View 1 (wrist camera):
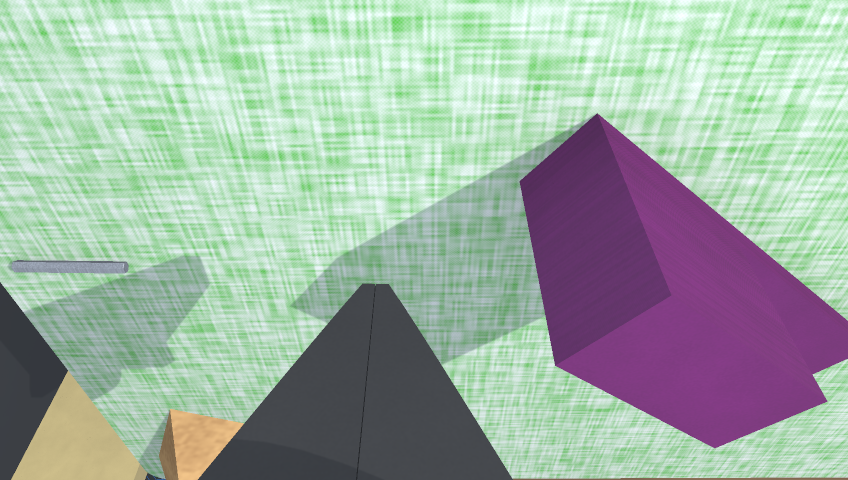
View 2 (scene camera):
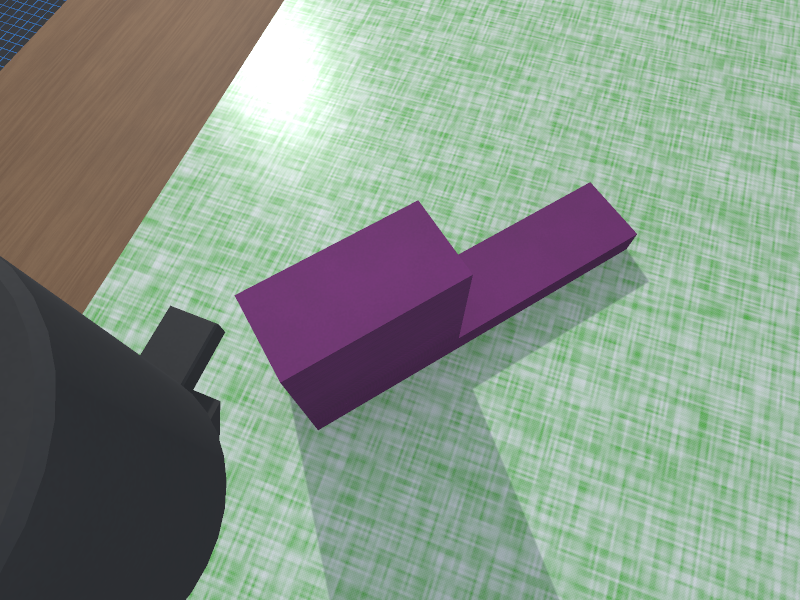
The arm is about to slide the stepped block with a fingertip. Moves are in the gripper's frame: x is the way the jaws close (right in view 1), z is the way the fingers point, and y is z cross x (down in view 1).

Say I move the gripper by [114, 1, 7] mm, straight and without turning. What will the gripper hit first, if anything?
The stepped block

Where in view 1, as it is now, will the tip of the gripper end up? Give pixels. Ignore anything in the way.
[820, 288]

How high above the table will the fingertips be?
54 mm
